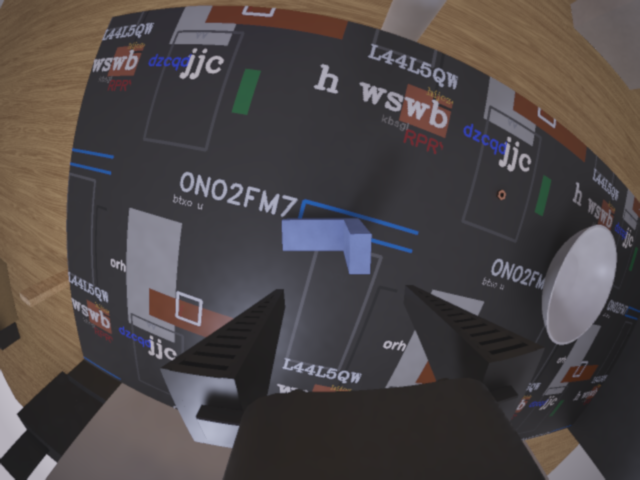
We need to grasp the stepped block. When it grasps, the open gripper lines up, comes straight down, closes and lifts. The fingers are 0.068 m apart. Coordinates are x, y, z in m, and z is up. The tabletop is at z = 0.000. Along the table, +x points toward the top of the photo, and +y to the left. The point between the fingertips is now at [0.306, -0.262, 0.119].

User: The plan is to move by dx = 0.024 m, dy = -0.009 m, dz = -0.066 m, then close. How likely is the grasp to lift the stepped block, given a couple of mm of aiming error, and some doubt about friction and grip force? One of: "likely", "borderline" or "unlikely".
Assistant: likely

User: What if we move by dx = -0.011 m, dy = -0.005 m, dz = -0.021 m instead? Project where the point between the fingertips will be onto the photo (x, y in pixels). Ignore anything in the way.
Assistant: [350, 297]

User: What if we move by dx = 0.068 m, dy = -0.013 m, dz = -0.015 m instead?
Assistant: [368, 172]
